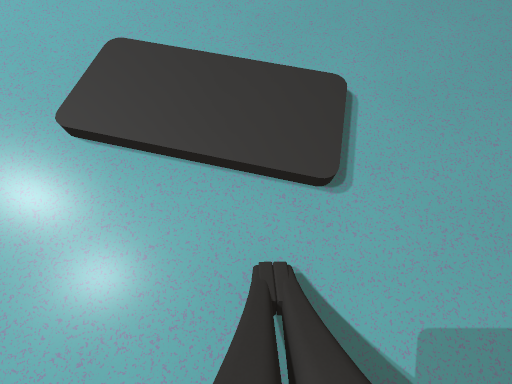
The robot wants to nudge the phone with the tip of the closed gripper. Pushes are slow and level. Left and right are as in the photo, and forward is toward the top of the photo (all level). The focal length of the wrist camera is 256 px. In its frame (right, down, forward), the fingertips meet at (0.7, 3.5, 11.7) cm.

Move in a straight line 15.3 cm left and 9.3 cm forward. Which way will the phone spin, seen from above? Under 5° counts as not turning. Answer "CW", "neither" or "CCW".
neither

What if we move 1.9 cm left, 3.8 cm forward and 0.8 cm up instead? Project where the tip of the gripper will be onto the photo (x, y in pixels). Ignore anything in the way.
(233, 186)
